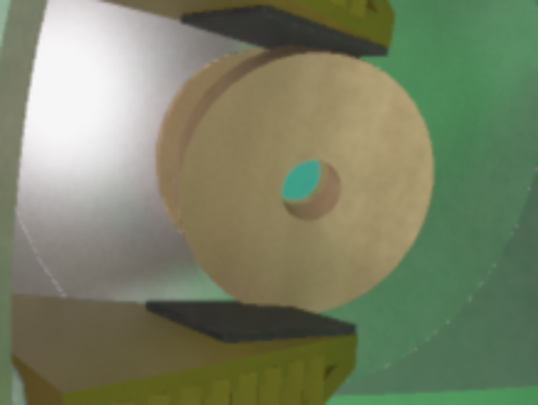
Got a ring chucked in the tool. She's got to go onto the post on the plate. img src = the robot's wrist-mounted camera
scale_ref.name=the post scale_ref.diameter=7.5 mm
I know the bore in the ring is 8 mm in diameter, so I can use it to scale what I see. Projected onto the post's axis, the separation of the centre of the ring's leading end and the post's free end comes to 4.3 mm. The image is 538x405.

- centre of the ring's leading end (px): (299, 175)
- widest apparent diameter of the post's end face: 56 px
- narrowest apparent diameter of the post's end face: 50 px
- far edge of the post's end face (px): (318, 179)
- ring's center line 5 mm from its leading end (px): (310, 188)
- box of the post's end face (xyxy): [269, 144, 319, 199]
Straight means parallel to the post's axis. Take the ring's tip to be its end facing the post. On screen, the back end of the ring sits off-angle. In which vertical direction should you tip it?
Up
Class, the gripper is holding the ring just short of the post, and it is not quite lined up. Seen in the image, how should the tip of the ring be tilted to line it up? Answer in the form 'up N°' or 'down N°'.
down 13.9°
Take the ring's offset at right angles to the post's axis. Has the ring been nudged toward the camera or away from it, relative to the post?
Toward it
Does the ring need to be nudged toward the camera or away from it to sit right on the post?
Away from it
